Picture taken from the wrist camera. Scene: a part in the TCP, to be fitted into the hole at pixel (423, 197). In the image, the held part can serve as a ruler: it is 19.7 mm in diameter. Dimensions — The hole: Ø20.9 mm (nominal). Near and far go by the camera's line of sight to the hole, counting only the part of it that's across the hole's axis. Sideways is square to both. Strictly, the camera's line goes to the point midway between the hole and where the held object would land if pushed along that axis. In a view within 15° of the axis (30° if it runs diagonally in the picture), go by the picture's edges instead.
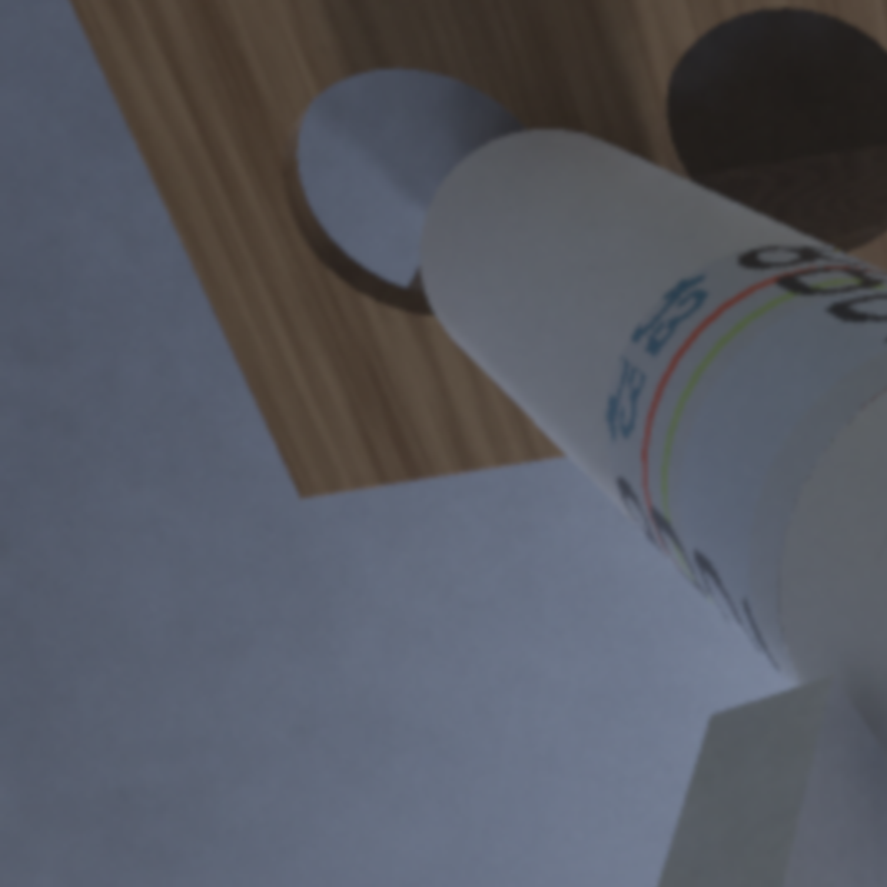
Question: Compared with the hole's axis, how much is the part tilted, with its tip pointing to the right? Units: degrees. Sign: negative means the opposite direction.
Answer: -14
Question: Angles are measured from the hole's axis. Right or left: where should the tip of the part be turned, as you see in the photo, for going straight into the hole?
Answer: right
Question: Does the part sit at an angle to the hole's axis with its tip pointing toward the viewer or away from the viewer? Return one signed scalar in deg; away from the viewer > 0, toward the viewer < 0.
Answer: +25
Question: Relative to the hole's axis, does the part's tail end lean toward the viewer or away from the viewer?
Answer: Toward
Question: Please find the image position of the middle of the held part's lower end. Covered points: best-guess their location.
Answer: [550, 255]
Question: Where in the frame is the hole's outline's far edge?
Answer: [372, 299]
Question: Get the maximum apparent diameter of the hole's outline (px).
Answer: 288 px
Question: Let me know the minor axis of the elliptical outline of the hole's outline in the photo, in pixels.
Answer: 233 px
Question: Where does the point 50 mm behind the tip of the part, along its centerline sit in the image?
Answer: [760, 403]
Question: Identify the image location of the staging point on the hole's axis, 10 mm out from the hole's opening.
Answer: [391, 250]
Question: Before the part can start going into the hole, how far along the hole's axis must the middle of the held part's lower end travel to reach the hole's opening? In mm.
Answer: 4.4 mm
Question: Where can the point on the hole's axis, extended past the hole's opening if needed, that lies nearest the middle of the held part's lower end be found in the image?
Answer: [410, 219]
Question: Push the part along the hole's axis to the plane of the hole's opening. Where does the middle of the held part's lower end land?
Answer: [560, 232]
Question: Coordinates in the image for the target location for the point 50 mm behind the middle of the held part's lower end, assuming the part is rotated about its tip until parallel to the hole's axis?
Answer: [388, 623]
